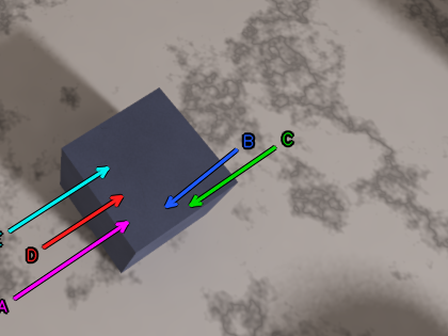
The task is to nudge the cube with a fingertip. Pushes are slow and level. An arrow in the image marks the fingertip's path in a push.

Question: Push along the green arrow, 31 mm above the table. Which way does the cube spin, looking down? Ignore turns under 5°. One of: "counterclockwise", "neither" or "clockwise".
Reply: clockwise
